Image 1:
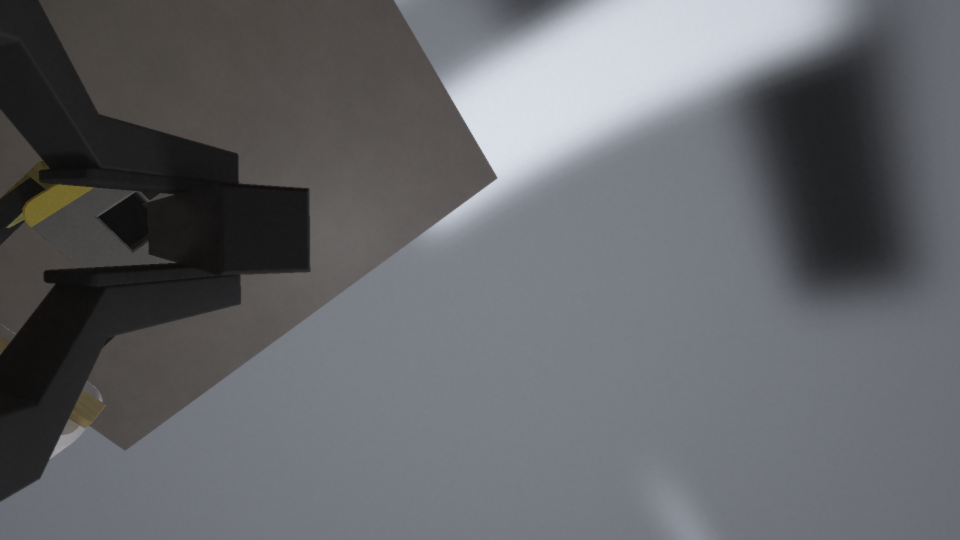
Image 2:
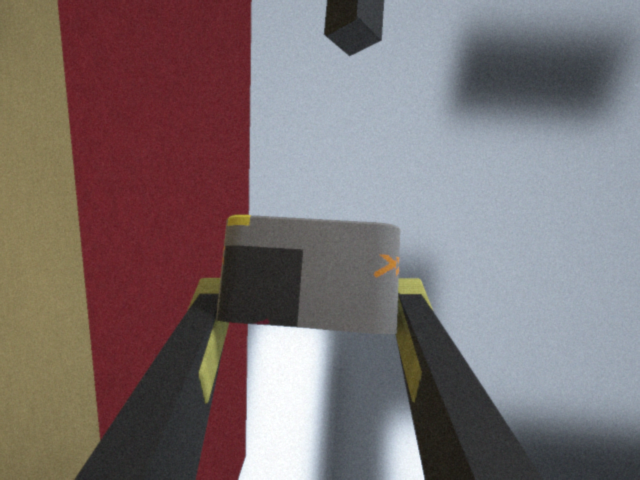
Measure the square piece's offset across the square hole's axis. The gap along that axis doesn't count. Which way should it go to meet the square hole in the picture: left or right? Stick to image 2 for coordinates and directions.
Left
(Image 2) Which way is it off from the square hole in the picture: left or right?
Right
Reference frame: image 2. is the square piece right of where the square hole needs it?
yes
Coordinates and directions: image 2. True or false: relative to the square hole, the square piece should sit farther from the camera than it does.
False
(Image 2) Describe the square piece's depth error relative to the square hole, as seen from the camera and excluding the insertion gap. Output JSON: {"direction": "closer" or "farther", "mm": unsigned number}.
{"direction": "farther", "mm": 1.7}
